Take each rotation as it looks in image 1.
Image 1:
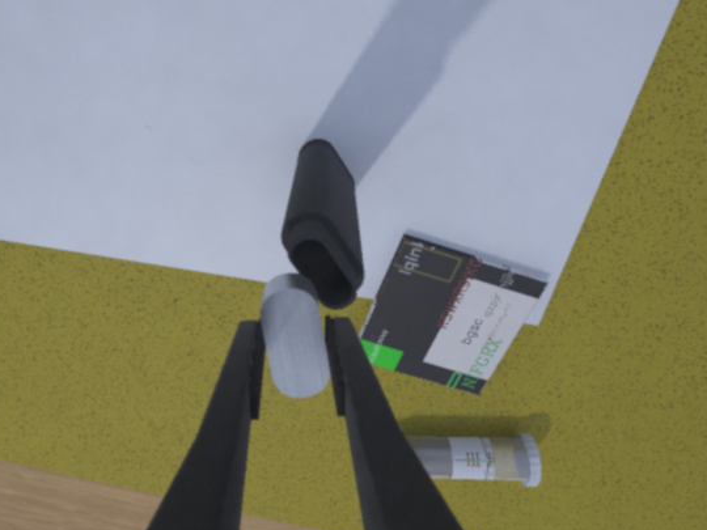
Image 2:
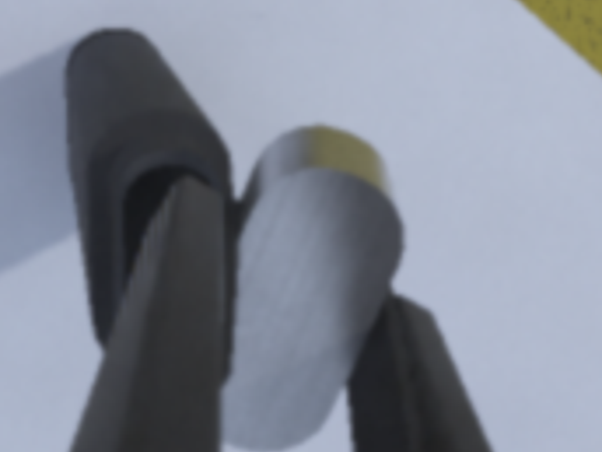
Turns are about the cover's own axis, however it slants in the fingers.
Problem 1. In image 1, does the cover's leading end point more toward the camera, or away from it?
Away
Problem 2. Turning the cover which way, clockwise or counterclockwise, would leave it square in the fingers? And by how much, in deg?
8 degrees clockwise
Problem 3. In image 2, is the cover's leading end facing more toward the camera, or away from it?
Away
